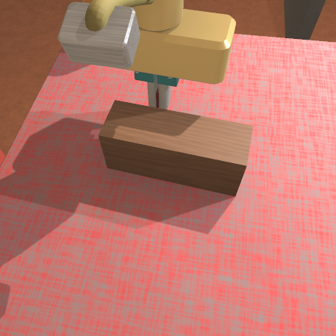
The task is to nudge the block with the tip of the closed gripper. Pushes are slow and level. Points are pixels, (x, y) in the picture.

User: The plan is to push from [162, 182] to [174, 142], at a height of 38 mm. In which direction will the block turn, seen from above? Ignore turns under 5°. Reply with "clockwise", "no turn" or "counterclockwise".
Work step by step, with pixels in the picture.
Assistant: In the picture, it goes mostly up.
The center of mass is at [175, 148]. Projected to the push's height, it's at [175, 141].
The push's line passes through the center of mass.
Pushing up, through the center of mass, slides it with almost no turn.
Answer: no turn
